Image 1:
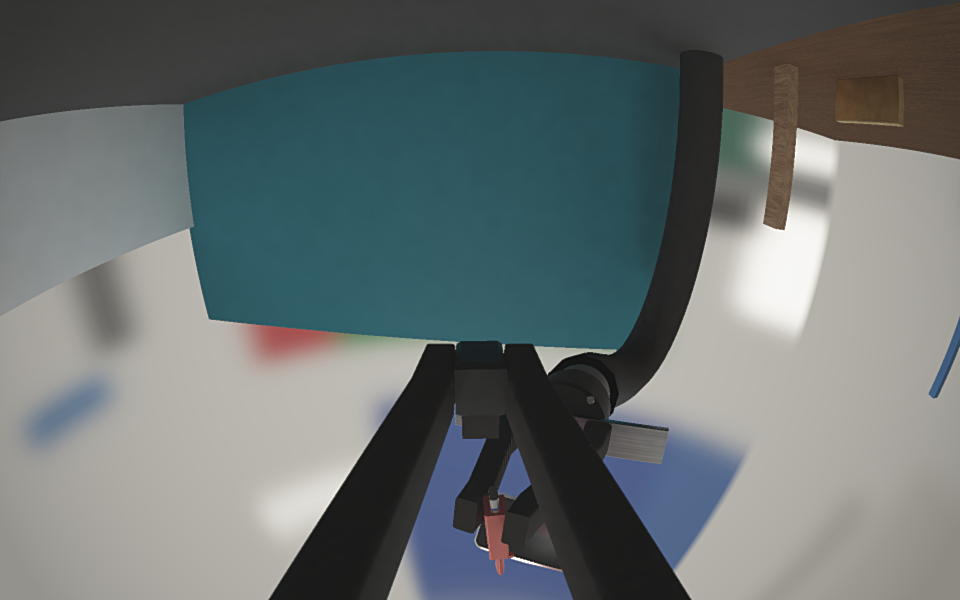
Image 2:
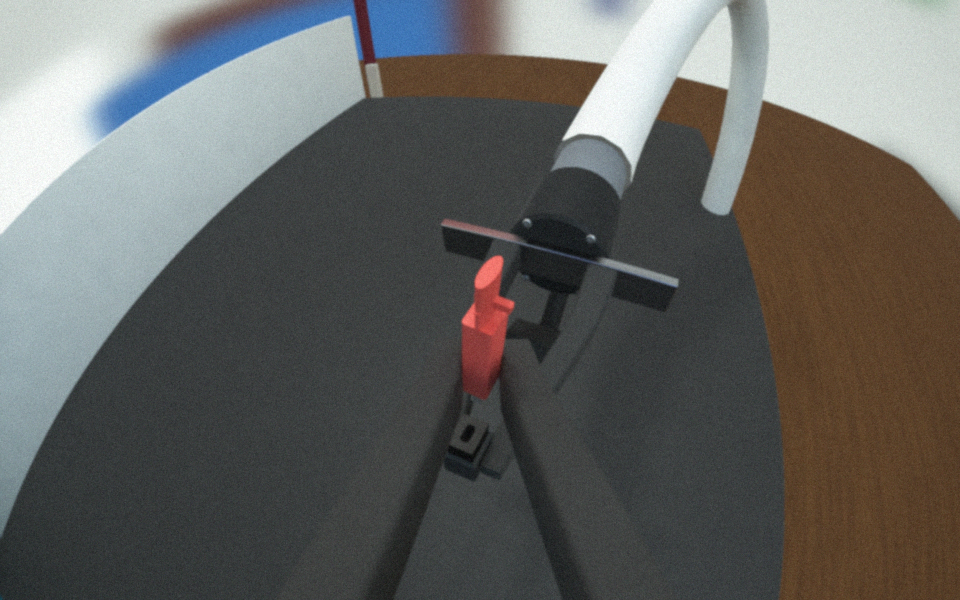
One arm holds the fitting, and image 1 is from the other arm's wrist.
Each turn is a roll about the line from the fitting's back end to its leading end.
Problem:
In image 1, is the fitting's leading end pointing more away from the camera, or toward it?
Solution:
toward
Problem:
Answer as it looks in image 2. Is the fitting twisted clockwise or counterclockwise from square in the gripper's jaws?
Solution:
clockwise
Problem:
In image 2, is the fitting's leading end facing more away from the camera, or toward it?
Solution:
away
